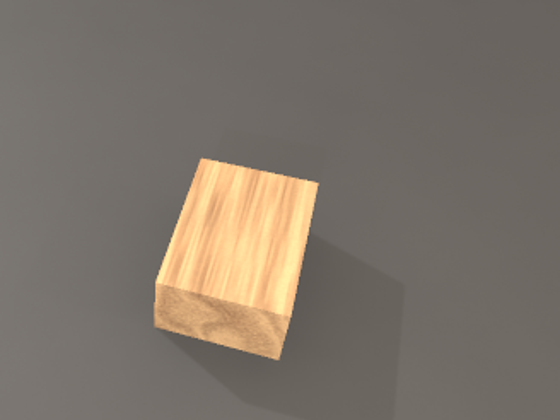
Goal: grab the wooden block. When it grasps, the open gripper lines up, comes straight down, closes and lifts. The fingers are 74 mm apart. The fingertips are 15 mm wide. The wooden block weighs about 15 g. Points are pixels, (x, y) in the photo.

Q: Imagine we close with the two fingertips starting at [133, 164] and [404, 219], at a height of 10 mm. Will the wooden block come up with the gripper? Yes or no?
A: Yes
